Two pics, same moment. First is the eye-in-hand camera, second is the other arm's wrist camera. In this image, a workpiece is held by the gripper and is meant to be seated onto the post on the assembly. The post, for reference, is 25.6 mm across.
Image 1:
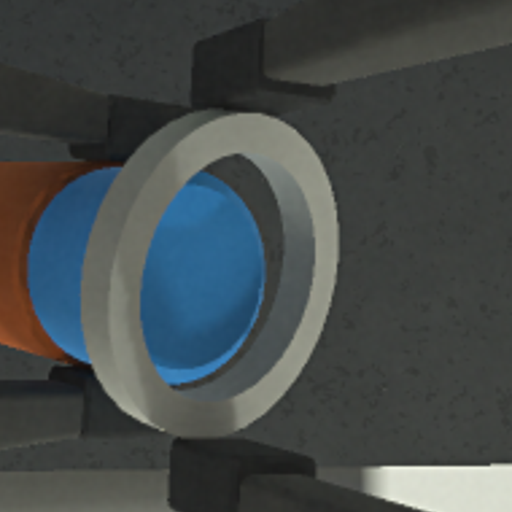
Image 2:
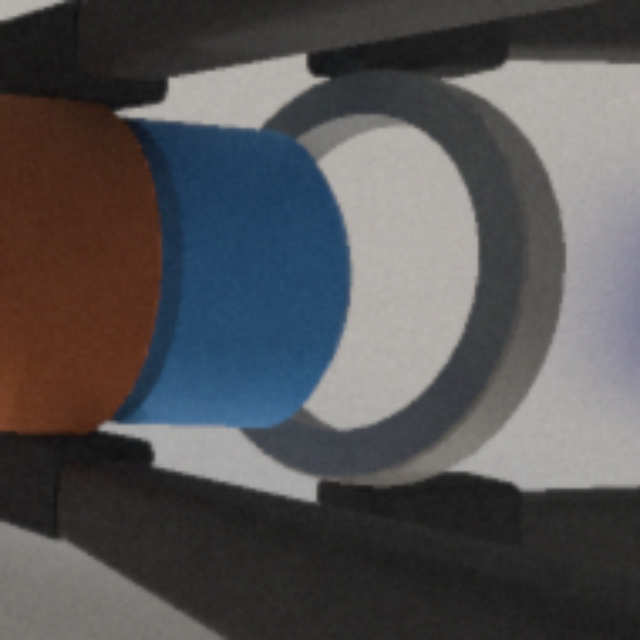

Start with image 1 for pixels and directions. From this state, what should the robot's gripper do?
Tilt the workpiece's back end 5.8° up in the image and 13.2° toward the camera, pivoting on its leading end. Move the workpiece 1.0 mm down in the image and 1.7 mm away from the camera. Then slide it straight on.
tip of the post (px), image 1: [186, 277]
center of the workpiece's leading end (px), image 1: [202, 270]
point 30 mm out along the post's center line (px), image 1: [365, 302]
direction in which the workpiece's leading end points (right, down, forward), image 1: [-0.63, -0.16, 0.76]
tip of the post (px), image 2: [275, 279]
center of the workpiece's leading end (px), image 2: [340, 269]
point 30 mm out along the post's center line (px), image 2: [562, 296]
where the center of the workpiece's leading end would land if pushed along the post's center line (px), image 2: [286, 266]
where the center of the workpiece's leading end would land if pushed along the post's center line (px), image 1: [176, 266]

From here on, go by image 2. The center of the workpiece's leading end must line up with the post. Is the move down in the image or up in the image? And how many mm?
down, 1.2 mm
